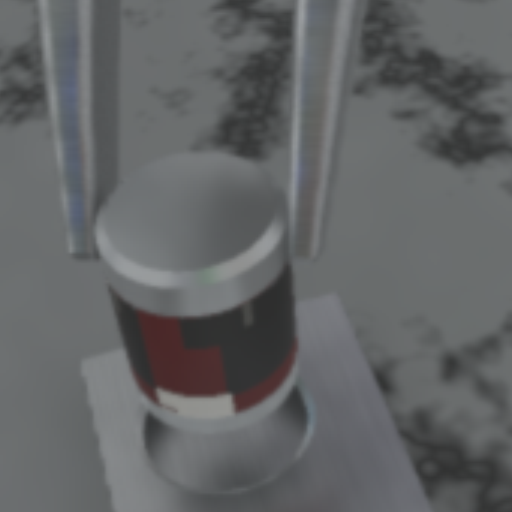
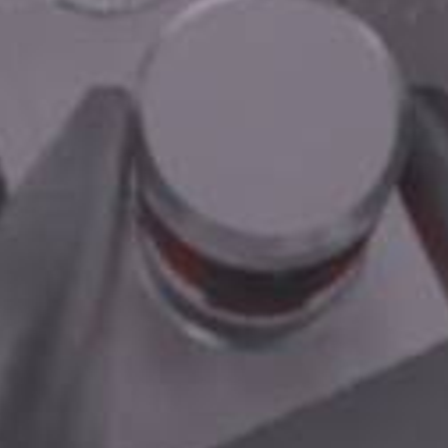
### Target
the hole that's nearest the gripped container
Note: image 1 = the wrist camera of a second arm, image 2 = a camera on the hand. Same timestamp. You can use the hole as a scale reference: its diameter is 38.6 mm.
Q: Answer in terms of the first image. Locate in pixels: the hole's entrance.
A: (224, 418)
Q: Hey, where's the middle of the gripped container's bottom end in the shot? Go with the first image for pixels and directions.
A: (216, 370)
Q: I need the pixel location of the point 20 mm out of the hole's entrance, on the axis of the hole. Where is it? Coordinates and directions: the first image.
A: (213, 361)
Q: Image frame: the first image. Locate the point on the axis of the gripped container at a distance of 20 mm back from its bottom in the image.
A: (206, 310)
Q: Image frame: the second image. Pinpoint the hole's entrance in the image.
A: (249, 224)
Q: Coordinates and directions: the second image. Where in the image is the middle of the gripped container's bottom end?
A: (254, 211)
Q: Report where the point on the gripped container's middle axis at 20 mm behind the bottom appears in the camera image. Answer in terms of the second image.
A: (259, 175)
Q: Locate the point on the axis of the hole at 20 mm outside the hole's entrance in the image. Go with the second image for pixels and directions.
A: (256, 198)
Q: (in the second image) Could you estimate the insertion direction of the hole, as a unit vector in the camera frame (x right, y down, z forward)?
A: [0.00, 0.44, 0.90]
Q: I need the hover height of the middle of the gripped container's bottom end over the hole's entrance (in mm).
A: 15.9
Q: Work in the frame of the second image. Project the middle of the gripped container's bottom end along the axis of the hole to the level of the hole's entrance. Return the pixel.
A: (248, 231)
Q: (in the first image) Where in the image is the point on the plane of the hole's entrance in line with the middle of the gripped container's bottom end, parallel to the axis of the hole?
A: (225, 415)
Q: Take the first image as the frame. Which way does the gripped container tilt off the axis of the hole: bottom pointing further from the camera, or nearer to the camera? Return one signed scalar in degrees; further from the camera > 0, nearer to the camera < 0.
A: 3
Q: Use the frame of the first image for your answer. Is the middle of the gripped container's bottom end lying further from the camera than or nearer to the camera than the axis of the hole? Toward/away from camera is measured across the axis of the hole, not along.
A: Further
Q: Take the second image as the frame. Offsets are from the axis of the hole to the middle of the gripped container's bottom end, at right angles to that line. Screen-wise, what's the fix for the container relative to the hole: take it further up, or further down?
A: Take it further up on the screen.
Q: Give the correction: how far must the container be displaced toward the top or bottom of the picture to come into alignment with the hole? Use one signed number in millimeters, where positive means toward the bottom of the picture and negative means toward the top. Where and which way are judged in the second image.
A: -1.1 mm
